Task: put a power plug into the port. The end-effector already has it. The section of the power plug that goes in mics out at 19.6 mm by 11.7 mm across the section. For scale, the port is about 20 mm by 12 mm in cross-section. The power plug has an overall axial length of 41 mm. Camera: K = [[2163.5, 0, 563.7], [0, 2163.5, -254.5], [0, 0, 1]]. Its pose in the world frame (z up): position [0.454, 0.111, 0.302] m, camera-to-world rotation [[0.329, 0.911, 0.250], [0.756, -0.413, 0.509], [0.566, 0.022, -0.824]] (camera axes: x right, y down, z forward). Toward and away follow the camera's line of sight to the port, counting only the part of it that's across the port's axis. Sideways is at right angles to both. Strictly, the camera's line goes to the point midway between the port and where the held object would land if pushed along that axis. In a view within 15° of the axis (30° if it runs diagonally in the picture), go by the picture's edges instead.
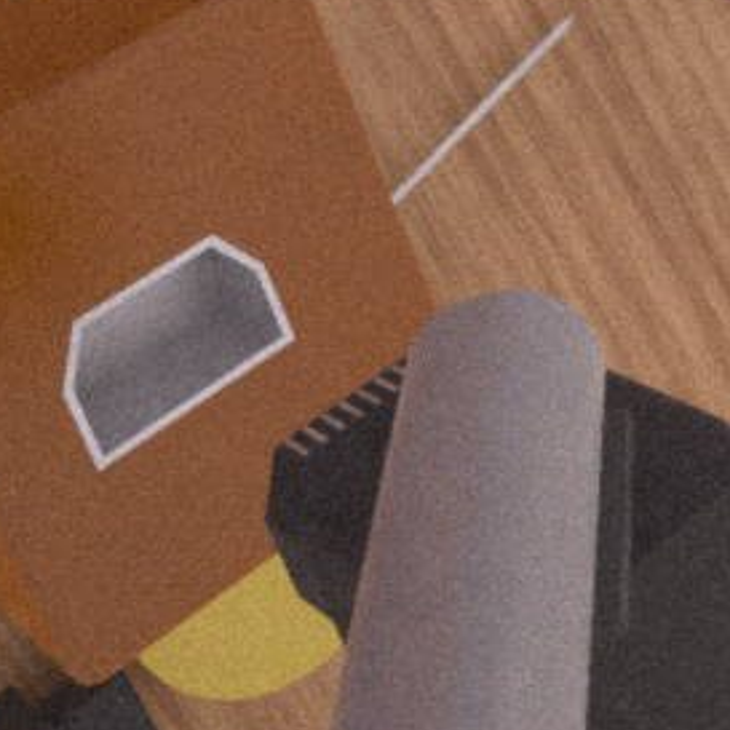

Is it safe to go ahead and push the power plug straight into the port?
Yes. It's lined up and straight, so push it straight in.
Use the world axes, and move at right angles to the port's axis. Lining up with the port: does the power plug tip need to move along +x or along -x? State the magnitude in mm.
0.0 mm
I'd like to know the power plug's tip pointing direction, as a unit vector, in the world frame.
[0.00, 0.00, -1.00]
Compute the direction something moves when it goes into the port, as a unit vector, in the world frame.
[0.00, 0.00, -1.00]
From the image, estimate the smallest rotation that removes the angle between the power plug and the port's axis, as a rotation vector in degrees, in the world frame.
[0, 0, 0]
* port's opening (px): (171, 340)
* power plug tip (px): (372, 457)
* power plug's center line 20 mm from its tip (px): (511, 539)
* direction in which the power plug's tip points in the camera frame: [-0.57, -0.02, 0.82]
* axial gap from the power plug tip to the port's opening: 37.3 mm
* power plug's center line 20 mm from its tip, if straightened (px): (511, 540)
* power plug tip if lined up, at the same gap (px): (370, 459)
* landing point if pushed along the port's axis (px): (173, 339)
